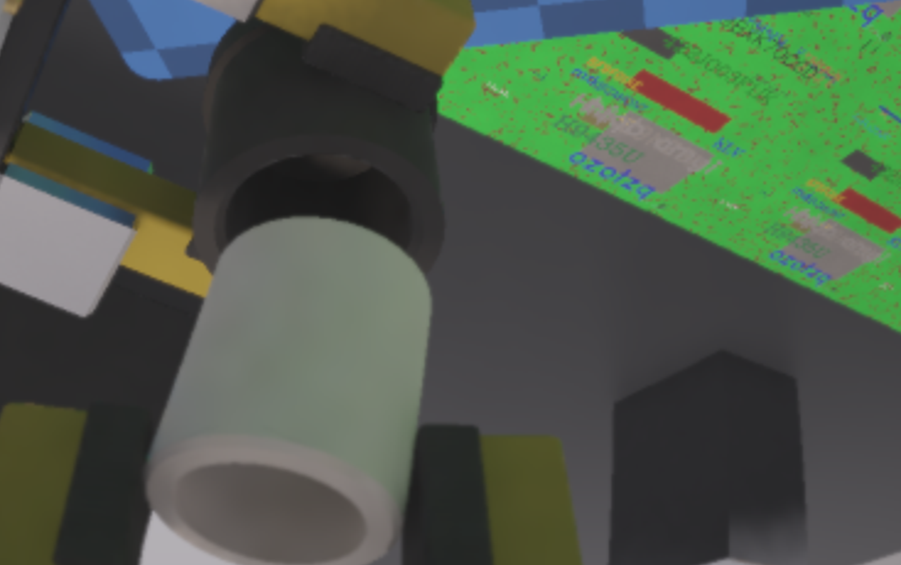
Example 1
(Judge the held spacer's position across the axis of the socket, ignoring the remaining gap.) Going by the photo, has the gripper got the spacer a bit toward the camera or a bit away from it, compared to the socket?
A bit toward the camera, 7.2 mm.

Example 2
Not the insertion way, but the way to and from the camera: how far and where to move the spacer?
7.2 mm farther from the camera

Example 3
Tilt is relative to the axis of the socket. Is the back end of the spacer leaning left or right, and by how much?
Left, 8.7°

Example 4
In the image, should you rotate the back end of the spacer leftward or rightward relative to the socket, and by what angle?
Rightward, 8.7°
